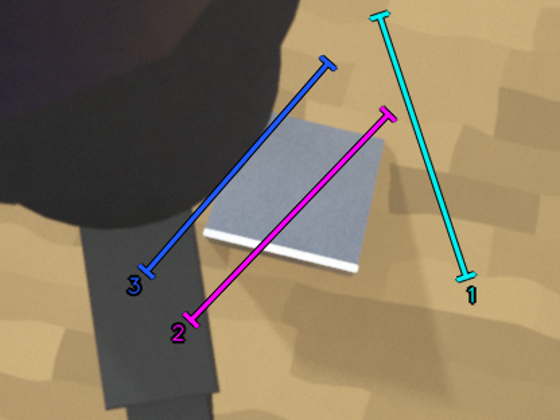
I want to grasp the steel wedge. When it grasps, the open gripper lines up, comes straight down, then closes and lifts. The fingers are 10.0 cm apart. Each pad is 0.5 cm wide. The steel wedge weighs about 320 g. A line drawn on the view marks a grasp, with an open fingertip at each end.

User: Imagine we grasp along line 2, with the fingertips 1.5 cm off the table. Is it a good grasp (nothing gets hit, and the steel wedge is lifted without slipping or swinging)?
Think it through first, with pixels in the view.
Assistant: Open fingertips: (191, 320) and (388, 114)
Way in: clear.
The fingers overlap it by 1.2 cm from their tips.
They meet a corner or a slope.
That's too steep for friction to hold.
Answer: No
